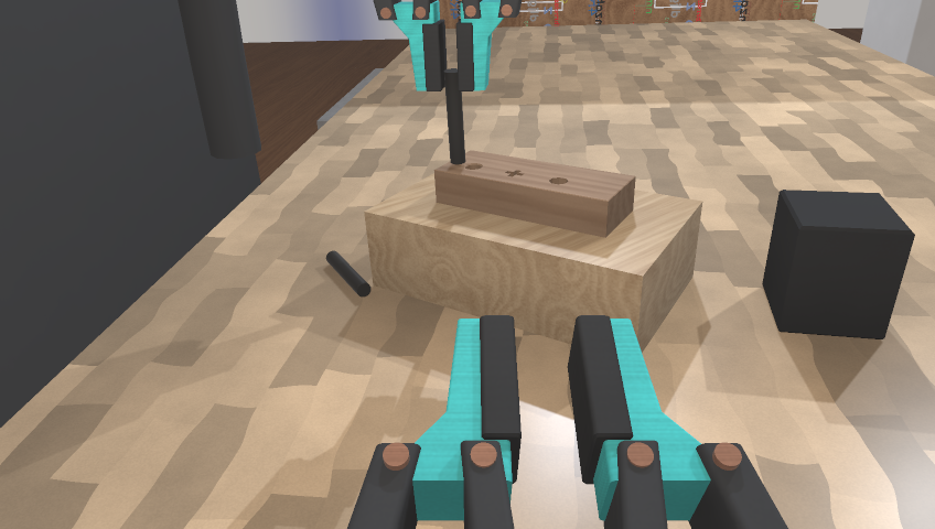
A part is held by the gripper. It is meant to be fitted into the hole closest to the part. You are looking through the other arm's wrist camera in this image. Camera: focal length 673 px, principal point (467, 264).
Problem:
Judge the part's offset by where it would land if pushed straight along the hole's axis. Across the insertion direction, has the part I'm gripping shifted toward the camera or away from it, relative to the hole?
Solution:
It has shifted away from the camera.

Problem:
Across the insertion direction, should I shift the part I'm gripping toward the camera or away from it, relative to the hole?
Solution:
I should shift it toward the camera.

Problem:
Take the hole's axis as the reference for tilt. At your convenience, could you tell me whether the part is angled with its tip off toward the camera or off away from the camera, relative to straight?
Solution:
Away

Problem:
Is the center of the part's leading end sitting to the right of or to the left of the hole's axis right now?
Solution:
left

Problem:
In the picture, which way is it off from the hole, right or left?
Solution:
left

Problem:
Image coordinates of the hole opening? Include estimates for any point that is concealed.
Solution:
(473, 166)

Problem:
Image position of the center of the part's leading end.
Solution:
(458, 161)

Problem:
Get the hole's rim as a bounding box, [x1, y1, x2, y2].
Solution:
[465, 163, 481, 169]

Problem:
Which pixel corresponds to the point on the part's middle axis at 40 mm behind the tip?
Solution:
(452, 78)

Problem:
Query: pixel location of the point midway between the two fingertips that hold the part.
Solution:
(453, 87)

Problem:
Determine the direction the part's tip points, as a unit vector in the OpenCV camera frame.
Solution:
[0.05, 0.86, 0.51]

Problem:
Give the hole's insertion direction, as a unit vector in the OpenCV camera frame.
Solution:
[0.04, 0.88, 0.46]

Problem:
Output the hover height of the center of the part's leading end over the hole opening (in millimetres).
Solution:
1.8 mm

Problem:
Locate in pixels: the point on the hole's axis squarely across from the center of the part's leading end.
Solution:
(473, 162)

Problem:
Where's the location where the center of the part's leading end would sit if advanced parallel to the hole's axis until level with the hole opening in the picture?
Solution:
(458, 165)
